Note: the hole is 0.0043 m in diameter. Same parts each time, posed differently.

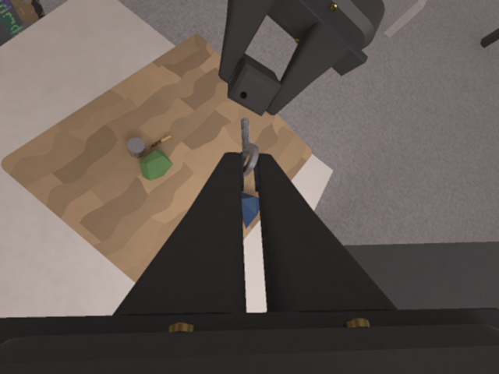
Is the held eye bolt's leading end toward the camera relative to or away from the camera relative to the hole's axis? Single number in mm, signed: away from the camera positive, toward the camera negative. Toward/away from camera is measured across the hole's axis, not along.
+3.2
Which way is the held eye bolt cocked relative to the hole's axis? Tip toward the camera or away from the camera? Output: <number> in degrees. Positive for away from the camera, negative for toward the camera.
-10
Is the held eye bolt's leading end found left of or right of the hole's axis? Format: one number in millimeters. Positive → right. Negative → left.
-1.1
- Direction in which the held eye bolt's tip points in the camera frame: [-0.05, -0.74, 0.67]
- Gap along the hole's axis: 28.8 mm

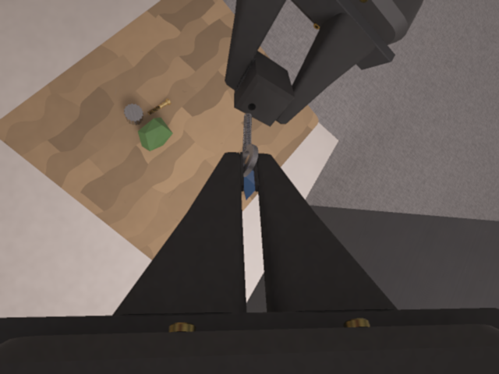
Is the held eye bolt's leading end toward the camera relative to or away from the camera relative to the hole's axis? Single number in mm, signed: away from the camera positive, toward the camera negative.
-1.7
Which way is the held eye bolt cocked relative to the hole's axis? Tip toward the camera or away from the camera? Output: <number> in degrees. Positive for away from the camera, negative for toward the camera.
-4
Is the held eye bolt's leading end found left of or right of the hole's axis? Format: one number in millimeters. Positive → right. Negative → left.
-2.4
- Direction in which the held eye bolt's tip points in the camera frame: [0.02, -0.81, 0.59]
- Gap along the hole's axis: 10.5 mm

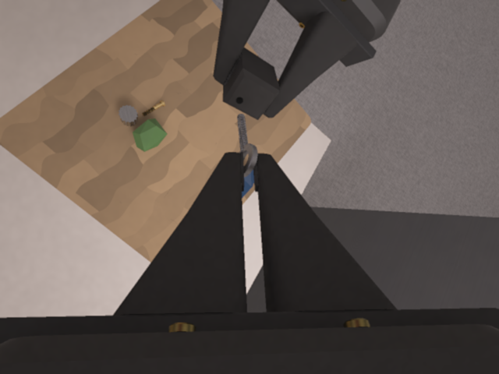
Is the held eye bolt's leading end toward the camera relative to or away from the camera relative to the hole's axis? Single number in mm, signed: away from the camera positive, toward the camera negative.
-2.3
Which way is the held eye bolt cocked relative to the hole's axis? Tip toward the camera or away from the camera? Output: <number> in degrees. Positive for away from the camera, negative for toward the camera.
-5
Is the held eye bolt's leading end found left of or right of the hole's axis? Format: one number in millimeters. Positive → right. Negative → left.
+0.3
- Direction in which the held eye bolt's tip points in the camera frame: [-0.09, -0.80, 0.60]
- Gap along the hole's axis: 19.2 mm

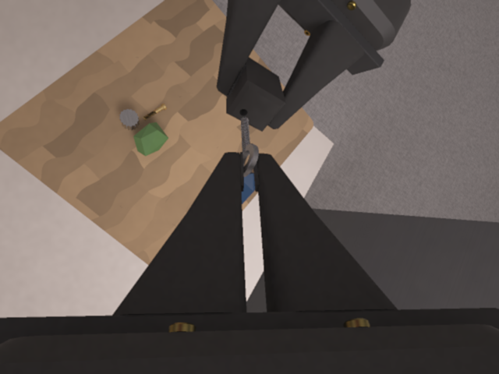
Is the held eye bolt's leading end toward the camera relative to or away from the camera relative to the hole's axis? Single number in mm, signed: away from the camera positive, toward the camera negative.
-2.0
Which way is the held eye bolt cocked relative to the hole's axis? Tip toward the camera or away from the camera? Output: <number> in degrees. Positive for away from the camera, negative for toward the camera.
0
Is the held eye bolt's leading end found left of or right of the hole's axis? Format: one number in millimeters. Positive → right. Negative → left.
+0.3
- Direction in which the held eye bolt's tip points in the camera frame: [-0.04, -0.75, 0.66]
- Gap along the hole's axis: 10.2 mm

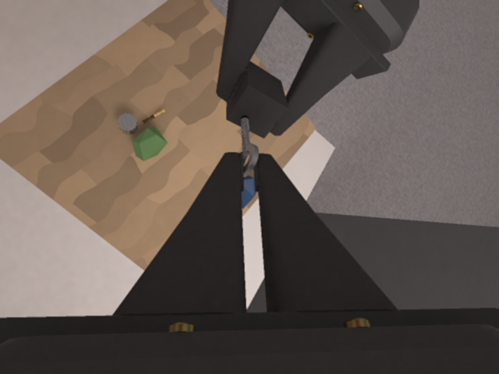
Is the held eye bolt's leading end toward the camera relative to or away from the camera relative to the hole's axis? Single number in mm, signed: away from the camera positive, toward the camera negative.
0.0
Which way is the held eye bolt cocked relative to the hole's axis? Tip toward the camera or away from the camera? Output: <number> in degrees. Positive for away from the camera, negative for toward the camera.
0
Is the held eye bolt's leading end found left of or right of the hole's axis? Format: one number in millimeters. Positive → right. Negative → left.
0.0
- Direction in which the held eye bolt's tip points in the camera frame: [-0.05, -0.74, 0.67]
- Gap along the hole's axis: 1.6 mm

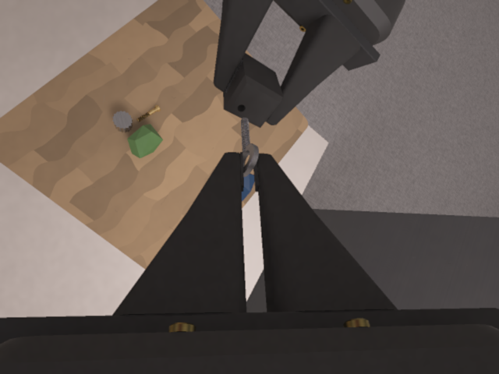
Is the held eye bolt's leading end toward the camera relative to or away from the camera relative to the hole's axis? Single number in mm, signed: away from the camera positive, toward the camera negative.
+1.1
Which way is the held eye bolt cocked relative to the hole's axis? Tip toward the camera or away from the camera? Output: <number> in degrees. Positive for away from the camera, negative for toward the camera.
0
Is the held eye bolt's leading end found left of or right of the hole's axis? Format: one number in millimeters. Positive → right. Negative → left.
+1.0
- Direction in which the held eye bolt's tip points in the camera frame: [-0.05, -0.74, 0.67]
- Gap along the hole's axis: 10.1 mm

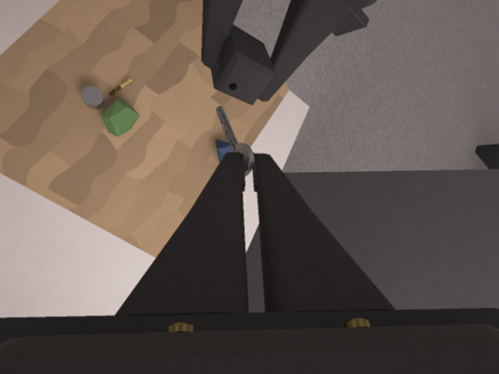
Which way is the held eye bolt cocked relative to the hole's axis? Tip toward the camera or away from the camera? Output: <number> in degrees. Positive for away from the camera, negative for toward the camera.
-12
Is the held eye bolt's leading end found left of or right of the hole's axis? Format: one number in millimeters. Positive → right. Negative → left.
-8.8
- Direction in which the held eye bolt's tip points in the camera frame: [-0.35, -0.86, 0.36]
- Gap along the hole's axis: 14.7 mm

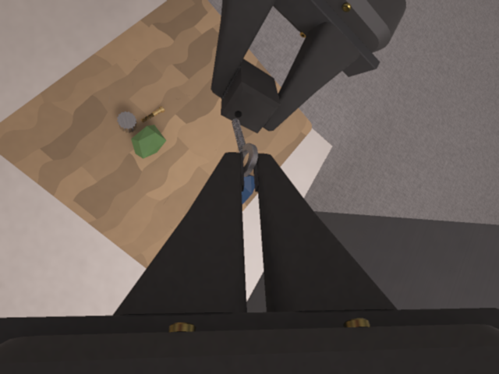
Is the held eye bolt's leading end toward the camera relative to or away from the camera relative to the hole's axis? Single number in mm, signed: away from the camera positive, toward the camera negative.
-1.4
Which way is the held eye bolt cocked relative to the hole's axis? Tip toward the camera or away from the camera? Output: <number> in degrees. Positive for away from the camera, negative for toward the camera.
+1
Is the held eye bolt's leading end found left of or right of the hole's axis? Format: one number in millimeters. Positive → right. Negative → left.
-1.5
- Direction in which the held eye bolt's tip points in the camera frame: [-0.19, -0.72, 0.67]
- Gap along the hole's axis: 9.1 mm
